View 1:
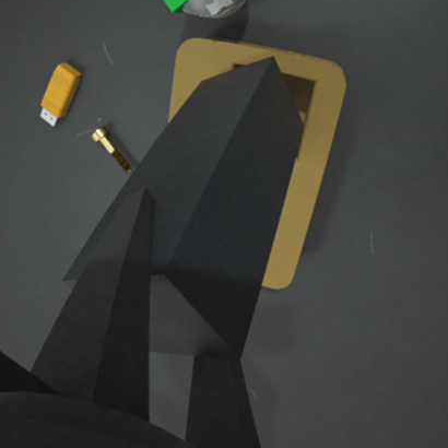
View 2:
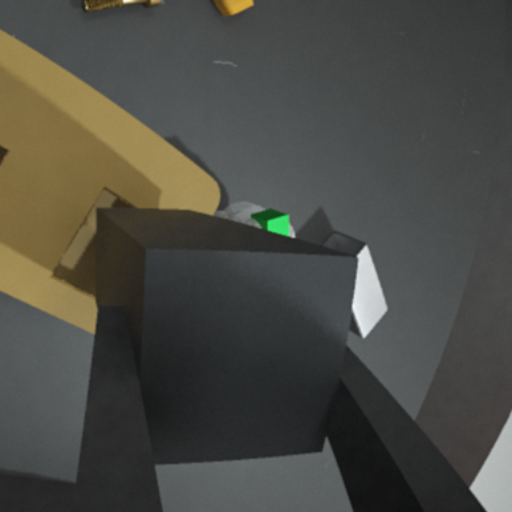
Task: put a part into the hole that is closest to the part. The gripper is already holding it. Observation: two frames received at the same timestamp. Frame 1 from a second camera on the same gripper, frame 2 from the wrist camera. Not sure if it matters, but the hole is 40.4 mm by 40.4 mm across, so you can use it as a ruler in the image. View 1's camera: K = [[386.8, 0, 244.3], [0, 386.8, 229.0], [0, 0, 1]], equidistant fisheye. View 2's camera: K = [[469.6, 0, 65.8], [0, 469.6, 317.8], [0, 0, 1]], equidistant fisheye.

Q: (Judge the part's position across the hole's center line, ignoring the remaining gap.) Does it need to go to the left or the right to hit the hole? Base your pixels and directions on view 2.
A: left
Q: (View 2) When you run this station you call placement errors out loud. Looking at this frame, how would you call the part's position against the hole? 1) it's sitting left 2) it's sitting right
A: 2
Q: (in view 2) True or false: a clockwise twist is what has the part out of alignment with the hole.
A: False
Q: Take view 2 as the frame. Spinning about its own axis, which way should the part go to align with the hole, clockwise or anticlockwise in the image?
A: It should go clockwise.
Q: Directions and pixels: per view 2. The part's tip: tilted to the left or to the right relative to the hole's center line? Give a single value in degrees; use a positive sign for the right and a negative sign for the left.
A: 17
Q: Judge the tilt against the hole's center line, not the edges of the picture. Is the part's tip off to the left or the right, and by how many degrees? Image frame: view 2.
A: The right, 17°
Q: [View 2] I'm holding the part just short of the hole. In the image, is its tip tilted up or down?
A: Down
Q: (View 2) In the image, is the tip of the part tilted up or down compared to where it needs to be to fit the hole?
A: down
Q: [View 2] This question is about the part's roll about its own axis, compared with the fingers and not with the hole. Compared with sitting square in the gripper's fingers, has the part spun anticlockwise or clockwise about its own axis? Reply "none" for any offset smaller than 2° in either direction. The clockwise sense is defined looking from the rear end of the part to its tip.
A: none
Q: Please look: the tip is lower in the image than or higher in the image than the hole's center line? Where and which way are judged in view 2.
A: Higher
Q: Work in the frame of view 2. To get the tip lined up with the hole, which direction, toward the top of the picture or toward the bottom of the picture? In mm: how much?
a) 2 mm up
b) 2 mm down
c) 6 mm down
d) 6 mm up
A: b
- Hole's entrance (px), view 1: (266, 111)
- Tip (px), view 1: (253, 102)
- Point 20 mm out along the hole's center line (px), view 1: (258, 120)
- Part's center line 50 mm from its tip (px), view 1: (221, 165)
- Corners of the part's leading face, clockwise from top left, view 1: (201, 80), (273, 55), (304, 125), (235, 142)
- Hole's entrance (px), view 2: (117, 255)
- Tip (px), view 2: (142, 254)
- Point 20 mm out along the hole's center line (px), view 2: (137, 270)
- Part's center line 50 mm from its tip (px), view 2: (168, 280)
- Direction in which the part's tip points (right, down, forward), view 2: [0.00, -0.28, 0.96]
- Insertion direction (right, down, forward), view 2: [-0.29, -0.41, 0.86]
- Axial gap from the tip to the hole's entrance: 8 mm
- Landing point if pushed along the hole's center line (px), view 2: (133, 248)
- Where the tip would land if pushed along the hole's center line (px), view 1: (256, 99)
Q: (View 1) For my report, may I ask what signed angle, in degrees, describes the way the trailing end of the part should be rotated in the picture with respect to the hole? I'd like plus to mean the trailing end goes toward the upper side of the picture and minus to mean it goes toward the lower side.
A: +19°
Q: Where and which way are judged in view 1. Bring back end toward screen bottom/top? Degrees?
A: Toward screen top, 19°
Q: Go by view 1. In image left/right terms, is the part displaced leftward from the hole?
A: Yes
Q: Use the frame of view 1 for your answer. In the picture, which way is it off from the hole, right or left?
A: left
